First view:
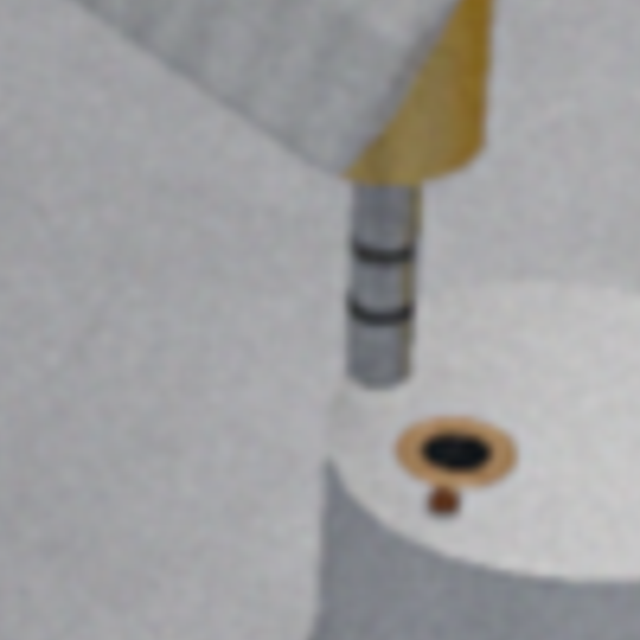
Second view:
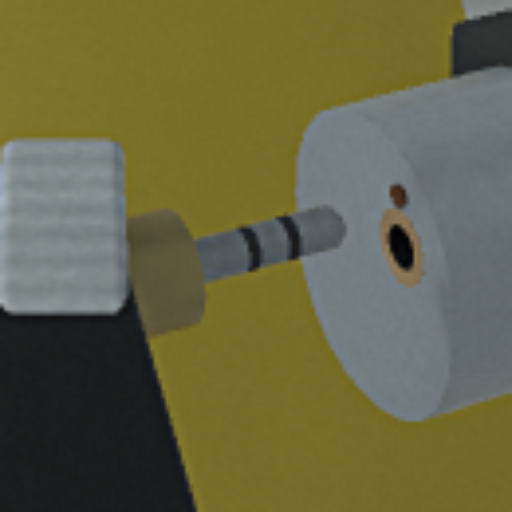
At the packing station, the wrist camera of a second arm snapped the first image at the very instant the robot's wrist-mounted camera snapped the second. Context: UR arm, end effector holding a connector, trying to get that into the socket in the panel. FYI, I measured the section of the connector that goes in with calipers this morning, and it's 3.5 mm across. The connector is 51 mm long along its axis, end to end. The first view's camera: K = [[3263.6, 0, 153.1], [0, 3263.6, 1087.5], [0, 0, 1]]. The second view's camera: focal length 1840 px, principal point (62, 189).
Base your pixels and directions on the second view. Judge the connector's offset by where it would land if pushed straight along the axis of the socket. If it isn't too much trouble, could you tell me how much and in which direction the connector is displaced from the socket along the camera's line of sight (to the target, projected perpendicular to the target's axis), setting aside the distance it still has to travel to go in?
6 mm toward the camera
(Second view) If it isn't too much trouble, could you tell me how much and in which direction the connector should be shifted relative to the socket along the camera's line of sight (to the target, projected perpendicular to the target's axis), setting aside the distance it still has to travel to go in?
6 mm away from the camera
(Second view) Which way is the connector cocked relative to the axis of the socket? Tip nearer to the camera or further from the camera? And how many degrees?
further, 2°
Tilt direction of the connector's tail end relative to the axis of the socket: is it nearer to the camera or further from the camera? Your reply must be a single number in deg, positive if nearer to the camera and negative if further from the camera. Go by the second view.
2
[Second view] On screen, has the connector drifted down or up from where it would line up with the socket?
Up
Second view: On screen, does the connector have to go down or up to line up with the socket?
Down
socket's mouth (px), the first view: (456, 452)
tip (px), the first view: (378, 377)
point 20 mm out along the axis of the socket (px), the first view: (488, 117)
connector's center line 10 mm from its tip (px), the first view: (386, 206)
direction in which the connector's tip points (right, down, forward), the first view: [0.01, 0.68, 0.73]
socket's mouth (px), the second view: (401, 247)
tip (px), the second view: (337, 224)
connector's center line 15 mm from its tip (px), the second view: (166, 270)
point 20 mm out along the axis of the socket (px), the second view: (184, 309)
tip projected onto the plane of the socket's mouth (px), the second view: (425, 200)
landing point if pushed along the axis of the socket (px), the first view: (368, 507)
